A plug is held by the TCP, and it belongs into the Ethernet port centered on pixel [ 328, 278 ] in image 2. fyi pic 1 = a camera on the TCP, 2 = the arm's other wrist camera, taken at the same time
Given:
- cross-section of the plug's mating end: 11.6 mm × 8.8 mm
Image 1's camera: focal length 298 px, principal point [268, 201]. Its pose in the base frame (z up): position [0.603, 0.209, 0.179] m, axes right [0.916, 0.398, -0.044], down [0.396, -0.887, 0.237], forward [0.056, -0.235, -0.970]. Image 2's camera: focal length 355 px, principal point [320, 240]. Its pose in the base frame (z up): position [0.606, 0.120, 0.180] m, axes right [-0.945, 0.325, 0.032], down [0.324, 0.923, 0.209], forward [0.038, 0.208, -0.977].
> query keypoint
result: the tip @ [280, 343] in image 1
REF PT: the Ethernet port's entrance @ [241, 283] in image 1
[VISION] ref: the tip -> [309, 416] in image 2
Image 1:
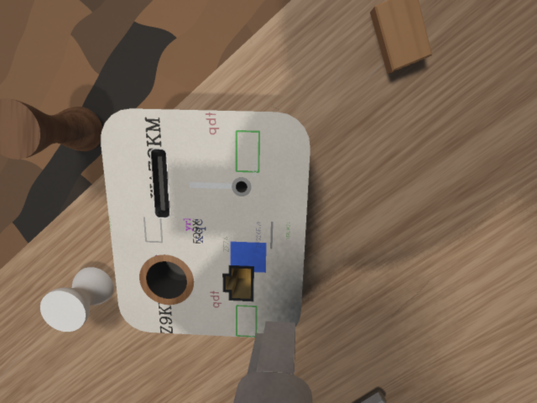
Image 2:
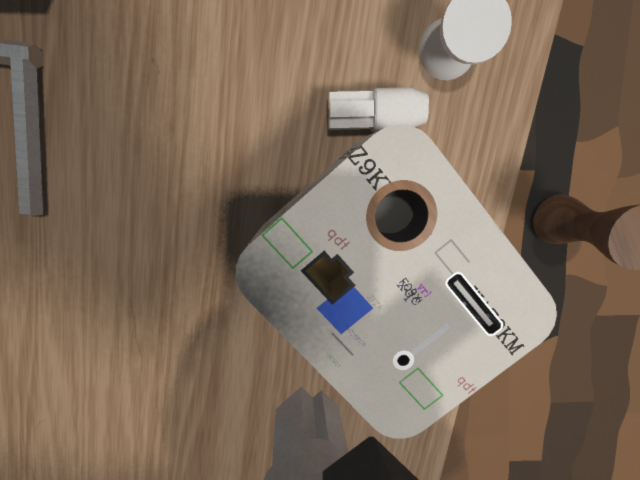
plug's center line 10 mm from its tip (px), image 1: [276, 379]
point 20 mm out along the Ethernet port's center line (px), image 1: [232, 317]
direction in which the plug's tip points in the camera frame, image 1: [0.11, -0.24, 0.97]
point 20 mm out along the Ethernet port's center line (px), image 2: [332, 304]
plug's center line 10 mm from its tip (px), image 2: [312, 455]
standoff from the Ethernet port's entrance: 39.2 mm
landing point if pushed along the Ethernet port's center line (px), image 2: [308, 325]
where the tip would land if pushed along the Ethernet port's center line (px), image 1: [280, 266]
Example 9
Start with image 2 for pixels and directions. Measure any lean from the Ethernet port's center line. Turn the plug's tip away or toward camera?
toward
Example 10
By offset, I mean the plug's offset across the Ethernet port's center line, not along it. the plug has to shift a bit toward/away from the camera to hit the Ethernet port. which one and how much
toward, 14.5 mm
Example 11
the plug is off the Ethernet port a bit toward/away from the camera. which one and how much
away, 14.5 mm
